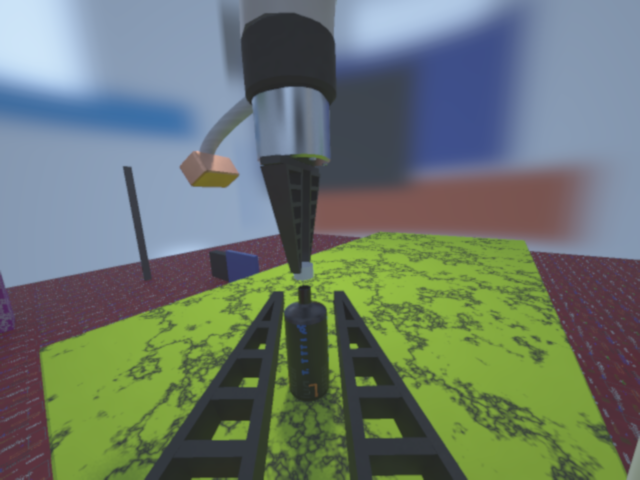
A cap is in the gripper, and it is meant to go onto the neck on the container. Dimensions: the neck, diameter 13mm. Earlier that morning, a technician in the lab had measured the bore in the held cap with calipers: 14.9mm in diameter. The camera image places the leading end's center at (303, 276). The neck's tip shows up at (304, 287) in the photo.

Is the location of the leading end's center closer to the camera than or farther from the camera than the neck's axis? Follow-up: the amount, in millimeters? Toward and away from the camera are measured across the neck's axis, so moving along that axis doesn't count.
Hard to tell from this view: probably between 9.0 mm closer and 2.0 mm farther. I'd look again from closer, or from another side.
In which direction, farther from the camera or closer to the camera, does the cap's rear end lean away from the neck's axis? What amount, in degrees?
0°
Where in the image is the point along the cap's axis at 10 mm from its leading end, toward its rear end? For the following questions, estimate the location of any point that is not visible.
(303, 266)
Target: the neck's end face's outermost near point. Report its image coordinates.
(304, 289)
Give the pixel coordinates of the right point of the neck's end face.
(311, 286)
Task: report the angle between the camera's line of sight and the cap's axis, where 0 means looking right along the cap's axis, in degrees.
71°
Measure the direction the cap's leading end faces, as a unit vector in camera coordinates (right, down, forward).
[0.04, 0.98, 0.19]
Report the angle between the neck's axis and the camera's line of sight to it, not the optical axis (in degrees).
68°
